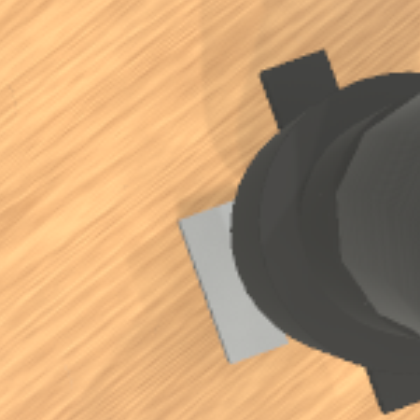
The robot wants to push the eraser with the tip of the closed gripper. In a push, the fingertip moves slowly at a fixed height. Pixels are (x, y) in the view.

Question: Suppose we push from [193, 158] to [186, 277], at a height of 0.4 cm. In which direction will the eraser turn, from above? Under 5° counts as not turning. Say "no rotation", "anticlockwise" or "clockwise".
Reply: anticlockwise
